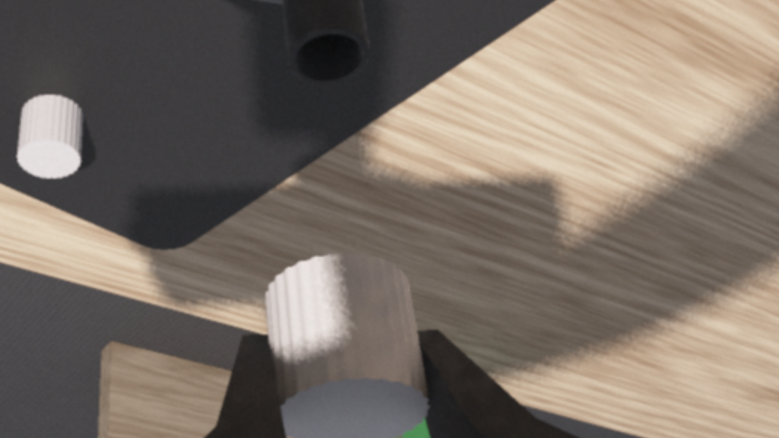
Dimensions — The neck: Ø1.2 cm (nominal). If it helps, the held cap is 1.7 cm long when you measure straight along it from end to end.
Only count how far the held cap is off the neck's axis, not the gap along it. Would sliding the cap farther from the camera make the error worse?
No
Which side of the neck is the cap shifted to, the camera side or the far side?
The camera side, 0.9 mm.
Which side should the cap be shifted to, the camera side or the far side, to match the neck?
The far side, 0.9 mm.
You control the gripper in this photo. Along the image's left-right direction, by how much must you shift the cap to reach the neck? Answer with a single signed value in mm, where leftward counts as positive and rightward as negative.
-2.6 mm
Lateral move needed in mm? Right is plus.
2.6 mm
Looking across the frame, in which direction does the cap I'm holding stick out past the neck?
To the left.
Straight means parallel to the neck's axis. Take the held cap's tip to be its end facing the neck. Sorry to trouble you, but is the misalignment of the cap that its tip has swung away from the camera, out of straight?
Yes
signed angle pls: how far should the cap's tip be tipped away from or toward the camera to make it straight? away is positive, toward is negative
-2°
